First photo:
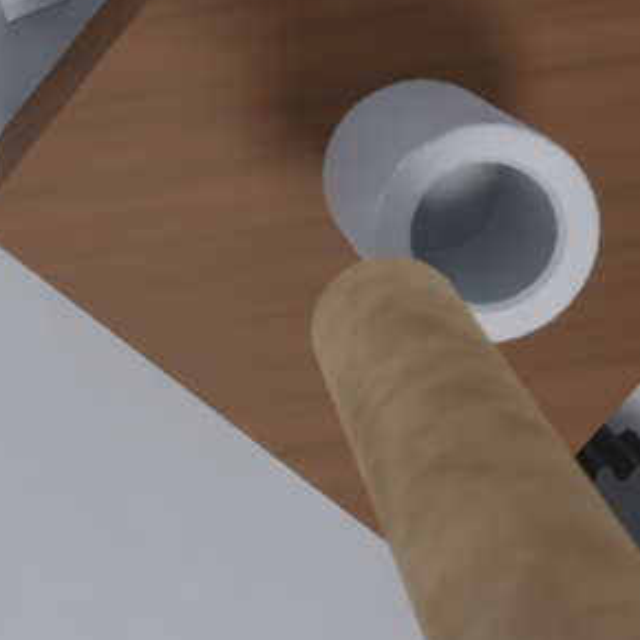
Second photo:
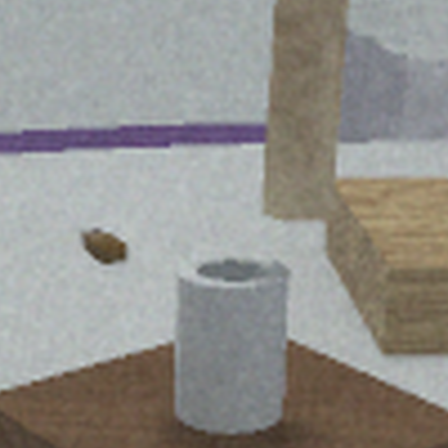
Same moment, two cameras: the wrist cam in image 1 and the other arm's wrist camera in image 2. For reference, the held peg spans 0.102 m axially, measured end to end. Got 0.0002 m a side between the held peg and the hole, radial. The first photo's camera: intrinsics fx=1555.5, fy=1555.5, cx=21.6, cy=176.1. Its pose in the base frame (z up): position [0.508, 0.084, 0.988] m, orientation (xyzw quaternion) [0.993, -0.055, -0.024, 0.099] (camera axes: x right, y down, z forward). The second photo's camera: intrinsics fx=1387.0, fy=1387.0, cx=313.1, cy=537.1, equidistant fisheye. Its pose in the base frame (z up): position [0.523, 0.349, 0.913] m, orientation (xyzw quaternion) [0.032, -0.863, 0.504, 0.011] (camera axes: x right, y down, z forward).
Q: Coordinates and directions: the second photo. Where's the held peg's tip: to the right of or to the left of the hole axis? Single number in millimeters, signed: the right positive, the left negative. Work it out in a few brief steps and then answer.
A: Tip at (296,213), hole at (232,268)
Gap along the axis ≈ 12.8 mm
Pushed straight in, it lands at (294,264)
Its miss has a component of 61.1 px to the right
Scale that way ≈ 4.18 px/mm
Offset = 61.1 / 4.18 = 14.6 mm
So: 14.6
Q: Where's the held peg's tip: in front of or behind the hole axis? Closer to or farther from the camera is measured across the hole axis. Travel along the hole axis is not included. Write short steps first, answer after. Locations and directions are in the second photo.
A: The second photo: tip at (296,213), hole at (232,268)
The first photo: tip at (388,328), hole at (485,235)
Let g be the gap along the axis, d the offset away from the second photo's camera, and s the offset to the right in the second photo
s ≈ 14.6 mm
In the second photo it looks 13.6 mm out along the axis: 0.95 g + 0.32 d - 0.01 s = 13.6
In the first photo it looks -0.3 mm out along the axis: 0.34 g + 0.74 d - 0.58 s = -0.3
Solving: g = 12.7 mm, d = 5.2 mm
So: behind
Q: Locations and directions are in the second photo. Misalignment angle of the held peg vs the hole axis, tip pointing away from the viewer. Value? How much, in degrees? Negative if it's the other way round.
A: -3
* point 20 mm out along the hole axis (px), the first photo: (534,280)
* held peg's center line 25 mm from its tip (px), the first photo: (435,417)
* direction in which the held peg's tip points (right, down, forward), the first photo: [0.05, -0.24, 0.97]
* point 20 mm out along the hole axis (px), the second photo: (235,187)
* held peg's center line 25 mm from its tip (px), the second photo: (304,110)
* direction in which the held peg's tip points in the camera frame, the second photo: [-0.07, 0.89, 0.45]
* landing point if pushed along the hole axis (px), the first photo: (367,297)
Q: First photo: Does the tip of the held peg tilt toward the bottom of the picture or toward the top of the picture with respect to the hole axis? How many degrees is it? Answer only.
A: 3 degrees up
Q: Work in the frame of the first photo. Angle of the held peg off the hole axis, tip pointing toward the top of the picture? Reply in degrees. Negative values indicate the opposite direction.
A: 3
